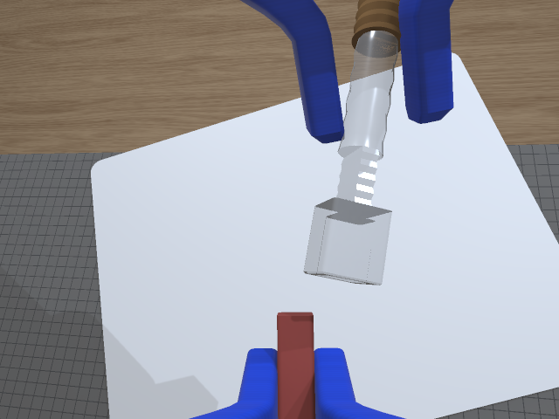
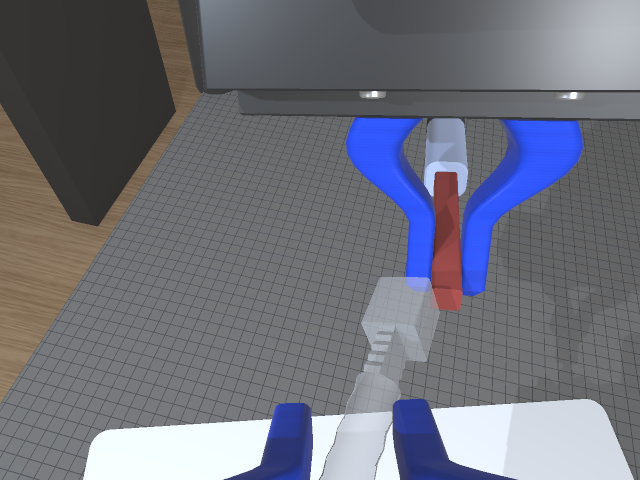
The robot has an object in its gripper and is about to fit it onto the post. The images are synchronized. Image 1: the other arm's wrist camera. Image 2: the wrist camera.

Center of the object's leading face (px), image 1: x=340, y=279
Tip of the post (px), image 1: x=295, y=313
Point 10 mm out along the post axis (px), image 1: x=294, y=259
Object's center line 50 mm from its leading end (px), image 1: x=381, y=19
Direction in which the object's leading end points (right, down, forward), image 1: [-0.18, 0.97, -0.19]
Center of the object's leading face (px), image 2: x=410, y=294
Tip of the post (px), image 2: x=446, y=299
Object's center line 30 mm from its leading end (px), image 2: x=365, y=425
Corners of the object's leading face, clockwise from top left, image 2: x=379, y=275, x=429, y=276, x=440, y=313, x=392, y=311
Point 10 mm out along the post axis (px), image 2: x=446, y=334
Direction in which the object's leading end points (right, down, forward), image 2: [0.37, -0.64, 0.67]
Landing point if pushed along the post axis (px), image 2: x=411, y=273
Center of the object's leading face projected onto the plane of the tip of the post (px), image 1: x=341, y=318

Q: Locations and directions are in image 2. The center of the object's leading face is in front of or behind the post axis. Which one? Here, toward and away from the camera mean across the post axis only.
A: In front

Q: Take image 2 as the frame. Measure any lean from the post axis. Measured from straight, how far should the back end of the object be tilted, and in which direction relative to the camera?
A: 3.0°, toward the camera

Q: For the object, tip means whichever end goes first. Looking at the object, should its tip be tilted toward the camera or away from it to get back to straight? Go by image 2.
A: away

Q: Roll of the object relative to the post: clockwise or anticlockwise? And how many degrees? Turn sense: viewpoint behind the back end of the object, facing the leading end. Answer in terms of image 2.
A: Anticlockwise, 16.0°

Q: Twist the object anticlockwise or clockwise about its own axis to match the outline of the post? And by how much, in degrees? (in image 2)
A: Clockwise, 16.0°

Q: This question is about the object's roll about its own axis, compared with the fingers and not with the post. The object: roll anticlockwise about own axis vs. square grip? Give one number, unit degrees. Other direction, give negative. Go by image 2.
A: 17.4

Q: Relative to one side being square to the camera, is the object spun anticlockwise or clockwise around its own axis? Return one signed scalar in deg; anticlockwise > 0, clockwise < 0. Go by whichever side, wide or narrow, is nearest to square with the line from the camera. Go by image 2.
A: 26.5

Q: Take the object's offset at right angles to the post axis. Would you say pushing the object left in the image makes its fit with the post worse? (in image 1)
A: No

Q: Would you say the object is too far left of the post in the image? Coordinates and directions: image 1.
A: No
